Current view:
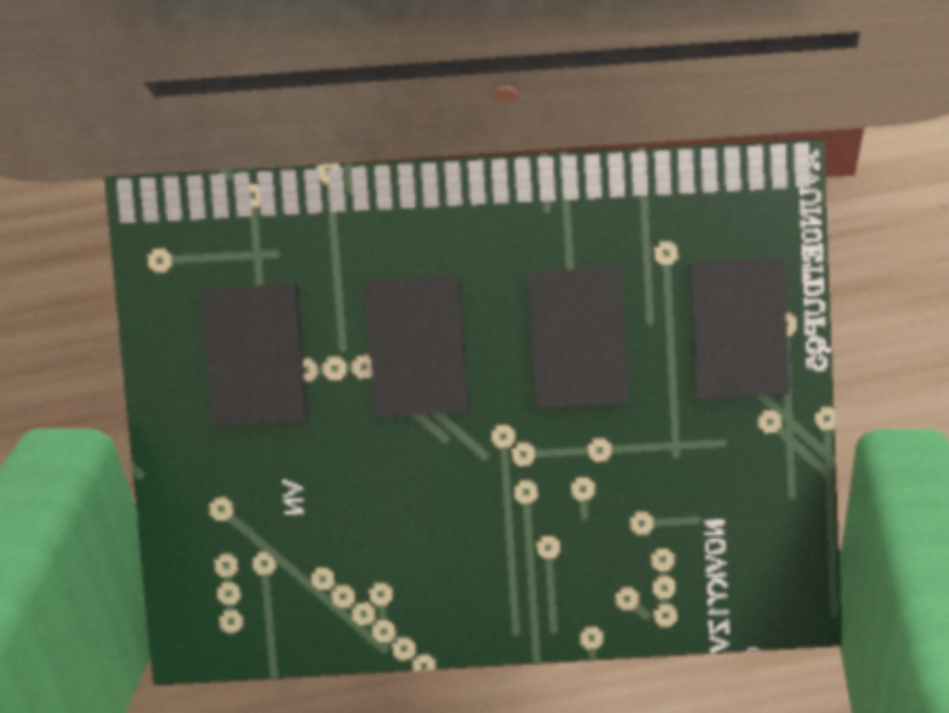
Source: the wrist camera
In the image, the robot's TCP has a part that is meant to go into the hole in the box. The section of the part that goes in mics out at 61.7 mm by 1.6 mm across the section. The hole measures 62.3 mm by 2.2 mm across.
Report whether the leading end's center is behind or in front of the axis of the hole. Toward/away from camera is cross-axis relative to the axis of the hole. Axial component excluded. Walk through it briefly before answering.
Leading end at [466, 158], hole at [499, 65]
Gap along the axis ≈ 8.1 mm
Pushed straight in, it lands at [466, 78]
Its miss has a component of 14.9 px away from the viewer
Scale that way ≈ 7.15 px/mm
Offset = 14.9 / 7.15 = 2.1 mm
=> behind
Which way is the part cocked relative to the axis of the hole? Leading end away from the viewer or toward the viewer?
toward
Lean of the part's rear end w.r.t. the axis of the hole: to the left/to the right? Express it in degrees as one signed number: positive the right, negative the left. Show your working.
Leading end at [466, 158]
30 mm back along its center line: [489, 503]
If it were straight, that would be at [464, 489]
The difference has a component of 24.1 px to the right
At about 12.05 px/mm, that's 24.1 / 12.05 = 2.0 mm
Its rear end leans asin(2.0 / 30) = 4° that way, so its leading end points to the left
=> 4
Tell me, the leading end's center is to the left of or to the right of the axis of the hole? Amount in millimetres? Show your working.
Leading end at [466, 158], hole at [499, 65]
Gap along the axis ≈ 8.1 mm
Pushed straight in, it lands at [466, 78]
Its miss has a component of 32.4 px to the left
Scale that way ≈ 11.5 px/mm
Offset = 32.4 / 11.5 = 2.8 mm
=> 2.8 mm left
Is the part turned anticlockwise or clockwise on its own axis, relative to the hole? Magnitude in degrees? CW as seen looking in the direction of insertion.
3° clockwise
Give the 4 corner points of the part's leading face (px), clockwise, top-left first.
[115, 175], [812, 138], [809, 141], [123, 177]
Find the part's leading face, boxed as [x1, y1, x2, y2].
[115, 138, 812, 177]
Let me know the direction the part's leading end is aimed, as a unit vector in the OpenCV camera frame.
[-0.05, -0.99, -0.10]
